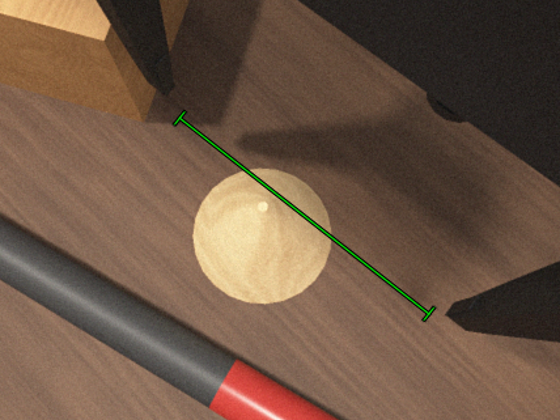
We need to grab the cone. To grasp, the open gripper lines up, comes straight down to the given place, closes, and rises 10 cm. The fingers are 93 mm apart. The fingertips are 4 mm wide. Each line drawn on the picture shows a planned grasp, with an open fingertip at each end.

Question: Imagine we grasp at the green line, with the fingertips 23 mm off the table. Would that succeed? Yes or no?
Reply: No
